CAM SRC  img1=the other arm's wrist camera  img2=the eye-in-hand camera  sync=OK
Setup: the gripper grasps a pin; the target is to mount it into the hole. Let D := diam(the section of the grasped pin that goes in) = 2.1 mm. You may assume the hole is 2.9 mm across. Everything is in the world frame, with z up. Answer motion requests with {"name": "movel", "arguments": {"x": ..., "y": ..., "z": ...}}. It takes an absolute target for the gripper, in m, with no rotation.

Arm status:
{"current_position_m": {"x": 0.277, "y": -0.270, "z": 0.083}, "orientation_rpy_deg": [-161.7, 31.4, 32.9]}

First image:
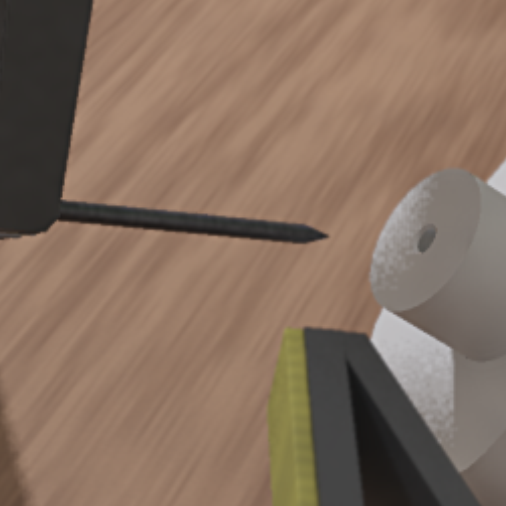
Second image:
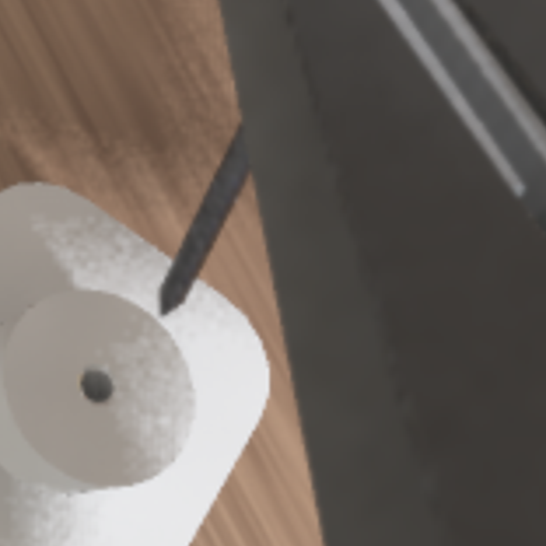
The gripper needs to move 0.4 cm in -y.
{"name": "movel", "arguments": {"x": 0.277, "y": -0.274, "z": 0.083}}
